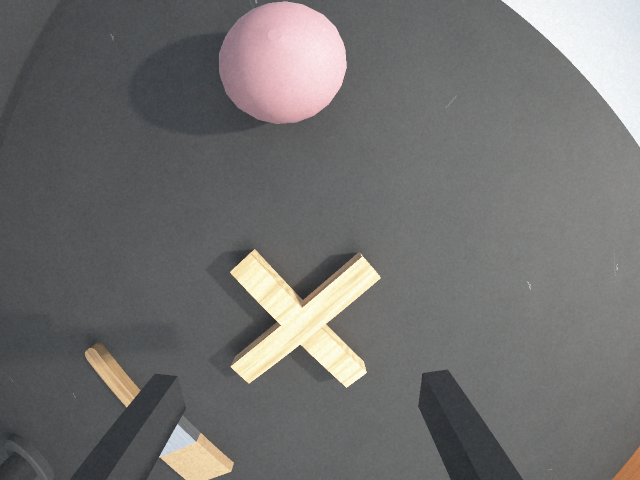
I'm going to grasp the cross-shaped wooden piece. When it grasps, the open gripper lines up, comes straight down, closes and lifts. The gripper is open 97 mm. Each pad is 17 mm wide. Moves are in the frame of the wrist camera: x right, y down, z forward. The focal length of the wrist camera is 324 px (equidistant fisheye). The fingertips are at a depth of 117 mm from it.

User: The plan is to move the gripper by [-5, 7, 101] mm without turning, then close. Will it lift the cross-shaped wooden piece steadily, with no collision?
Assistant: Yes.
